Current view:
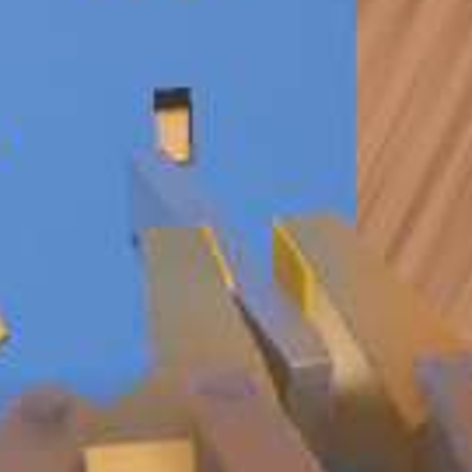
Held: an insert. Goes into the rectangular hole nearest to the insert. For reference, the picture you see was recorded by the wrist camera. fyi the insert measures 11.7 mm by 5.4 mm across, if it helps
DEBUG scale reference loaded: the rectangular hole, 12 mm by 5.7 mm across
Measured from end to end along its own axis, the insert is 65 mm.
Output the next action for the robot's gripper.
Swing the insert's tail end 9° to the left and 9° toward the top of the picture, pivoting on its tip. Shift the insert 5 mm to the right and 7 mm toward the top of the picture. Then slide it straight in.
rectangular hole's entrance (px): (173, 127)
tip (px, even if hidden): (145, 186)
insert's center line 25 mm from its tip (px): (196, 254)
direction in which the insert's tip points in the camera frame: [-0.14, -0.43, 0.89]

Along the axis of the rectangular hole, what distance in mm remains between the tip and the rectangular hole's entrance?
Hard to tell when looking along the axis: roughly 0 to 20 mm. A side view would settle it.
